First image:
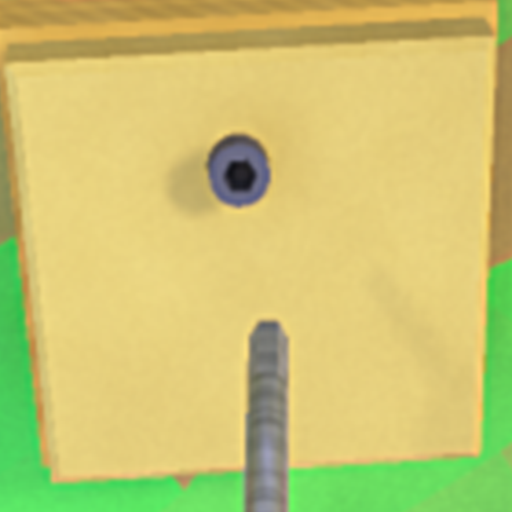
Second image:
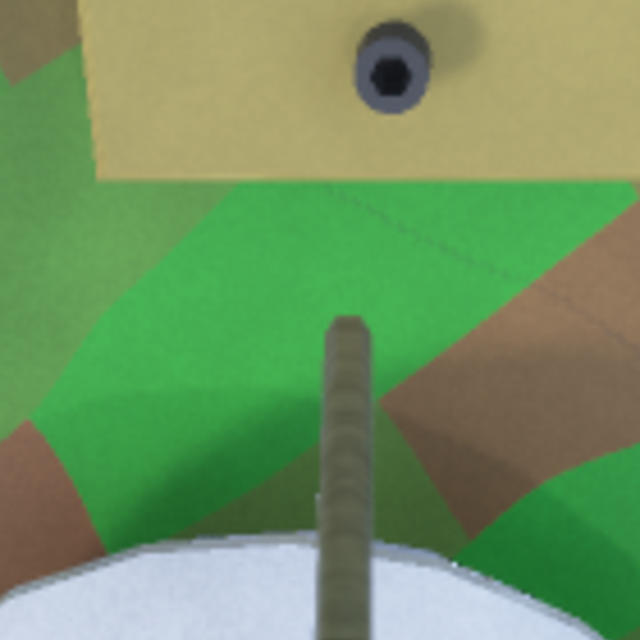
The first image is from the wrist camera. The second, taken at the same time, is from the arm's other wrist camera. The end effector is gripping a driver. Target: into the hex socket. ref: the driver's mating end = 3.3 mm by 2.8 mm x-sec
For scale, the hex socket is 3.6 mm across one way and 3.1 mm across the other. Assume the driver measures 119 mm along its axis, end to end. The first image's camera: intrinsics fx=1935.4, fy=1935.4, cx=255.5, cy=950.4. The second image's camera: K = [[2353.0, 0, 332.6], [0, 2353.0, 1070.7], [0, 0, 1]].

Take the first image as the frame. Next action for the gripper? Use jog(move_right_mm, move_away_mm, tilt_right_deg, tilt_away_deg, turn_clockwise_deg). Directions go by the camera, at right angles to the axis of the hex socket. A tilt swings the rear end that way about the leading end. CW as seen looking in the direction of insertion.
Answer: jog(-0.1, 0.4, 5, -2, -2)
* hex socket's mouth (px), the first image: [239, 176]
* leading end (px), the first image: [268, 336]
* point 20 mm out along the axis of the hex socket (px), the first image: [252, 246]
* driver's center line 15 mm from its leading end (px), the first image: [267, 420]
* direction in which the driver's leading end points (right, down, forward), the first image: [0.01, -0.67, 0.74]
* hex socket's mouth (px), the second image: [391, 76]
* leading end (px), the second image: [348, 333]
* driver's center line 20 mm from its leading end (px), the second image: [346, 474]
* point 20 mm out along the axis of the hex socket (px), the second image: [372, 184]
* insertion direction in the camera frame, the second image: [0.09, -0.70, 0.71]
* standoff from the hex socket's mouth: 42 mm
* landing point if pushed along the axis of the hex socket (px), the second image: [391, 82]
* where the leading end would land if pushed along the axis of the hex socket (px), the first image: [239, 171]

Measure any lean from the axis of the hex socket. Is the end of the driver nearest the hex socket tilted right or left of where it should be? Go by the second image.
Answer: left

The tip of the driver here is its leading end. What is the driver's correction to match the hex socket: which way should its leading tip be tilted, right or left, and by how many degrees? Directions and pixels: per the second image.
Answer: Right, 4 degrees
